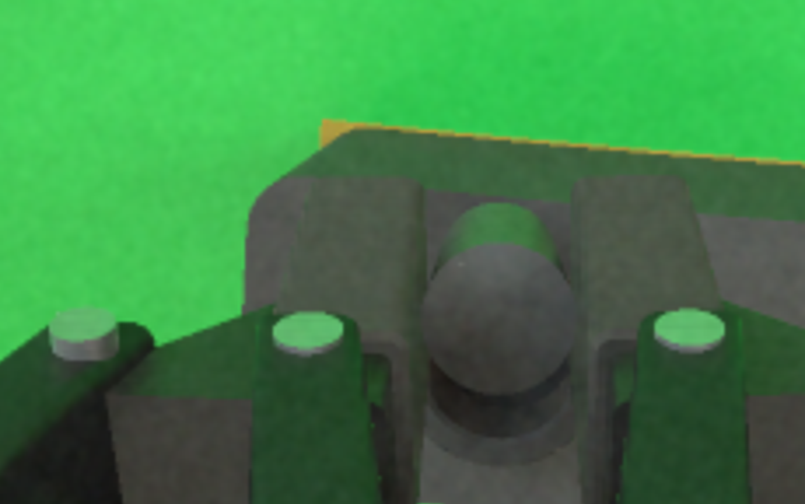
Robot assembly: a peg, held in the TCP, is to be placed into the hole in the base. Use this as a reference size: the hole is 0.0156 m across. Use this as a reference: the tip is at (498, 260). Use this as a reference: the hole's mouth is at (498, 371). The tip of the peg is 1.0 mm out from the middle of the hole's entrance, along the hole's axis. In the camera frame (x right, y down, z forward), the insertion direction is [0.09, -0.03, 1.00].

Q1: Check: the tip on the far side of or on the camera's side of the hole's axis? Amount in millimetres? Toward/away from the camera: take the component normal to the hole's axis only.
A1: 11.7 mm to the camera's side
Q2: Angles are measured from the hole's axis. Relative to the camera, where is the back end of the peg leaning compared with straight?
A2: Toward the camera
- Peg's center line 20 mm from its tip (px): (498, 289)
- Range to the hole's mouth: 15.2 cm
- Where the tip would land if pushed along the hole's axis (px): (499, 258)
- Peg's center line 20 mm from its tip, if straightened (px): (479, 311)
